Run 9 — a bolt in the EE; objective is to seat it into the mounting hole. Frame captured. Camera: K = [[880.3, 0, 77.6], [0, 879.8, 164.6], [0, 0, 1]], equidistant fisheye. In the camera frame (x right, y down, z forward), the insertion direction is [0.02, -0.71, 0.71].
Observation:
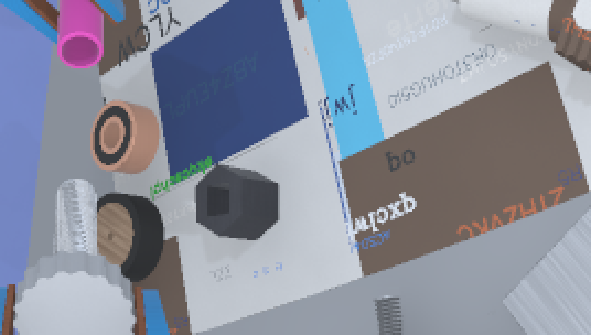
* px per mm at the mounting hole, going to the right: 3.4
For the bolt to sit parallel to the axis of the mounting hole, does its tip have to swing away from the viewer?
no
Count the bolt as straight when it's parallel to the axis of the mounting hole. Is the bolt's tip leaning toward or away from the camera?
It's leaning away from the camera.
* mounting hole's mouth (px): (80, 51)
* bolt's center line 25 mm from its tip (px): (75, 246)
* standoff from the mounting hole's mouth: 57.2 mm
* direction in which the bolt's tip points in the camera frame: [0.01, -0.43, 0.90]
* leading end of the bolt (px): (76, 194)
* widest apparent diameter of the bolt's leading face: 39 px
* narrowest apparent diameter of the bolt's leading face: 34 px
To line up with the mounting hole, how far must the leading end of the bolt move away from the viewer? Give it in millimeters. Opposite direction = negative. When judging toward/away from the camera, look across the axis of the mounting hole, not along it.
-0.5
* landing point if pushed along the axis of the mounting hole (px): (80, 52)
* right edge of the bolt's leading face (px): (96, 195)
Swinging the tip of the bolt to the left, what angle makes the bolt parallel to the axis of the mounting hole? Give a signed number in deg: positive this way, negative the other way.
0
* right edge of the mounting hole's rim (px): (99, 52)
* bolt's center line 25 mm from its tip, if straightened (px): (74, 274)
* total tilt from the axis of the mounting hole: 19°
